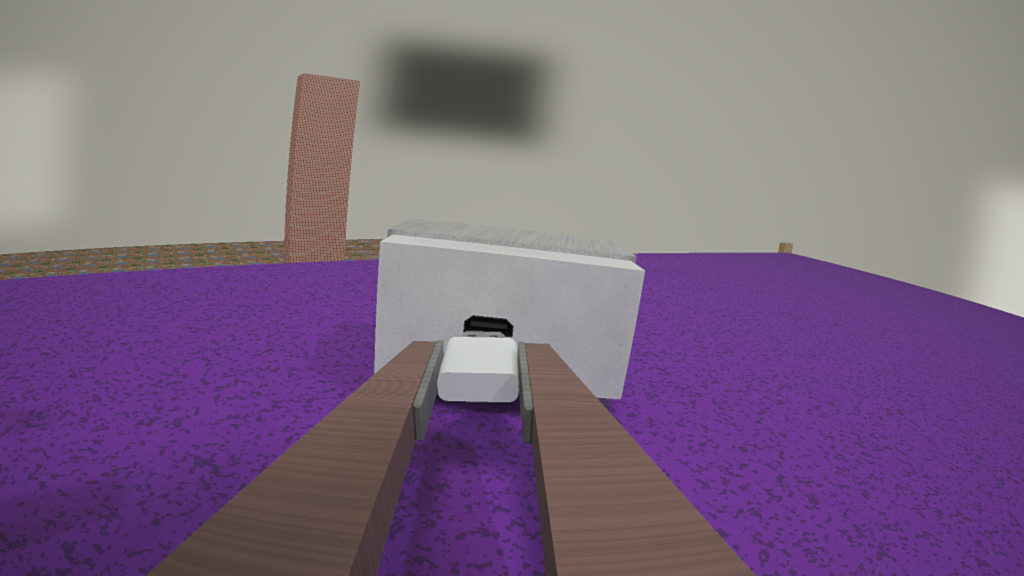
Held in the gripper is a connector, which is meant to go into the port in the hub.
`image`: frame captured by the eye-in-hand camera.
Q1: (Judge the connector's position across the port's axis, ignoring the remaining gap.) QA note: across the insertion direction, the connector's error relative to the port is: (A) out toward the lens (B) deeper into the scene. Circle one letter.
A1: B

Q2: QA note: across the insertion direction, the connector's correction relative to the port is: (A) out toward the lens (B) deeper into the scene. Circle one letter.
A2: A

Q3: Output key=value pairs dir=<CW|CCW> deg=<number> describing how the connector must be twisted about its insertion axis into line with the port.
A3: dir=CW deg=5

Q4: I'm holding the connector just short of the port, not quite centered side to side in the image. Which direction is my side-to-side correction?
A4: Rightward.

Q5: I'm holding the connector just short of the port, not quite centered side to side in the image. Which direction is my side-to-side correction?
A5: Rightward.

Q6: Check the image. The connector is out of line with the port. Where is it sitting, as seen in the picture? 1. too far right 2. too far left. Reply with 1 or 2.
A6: 2
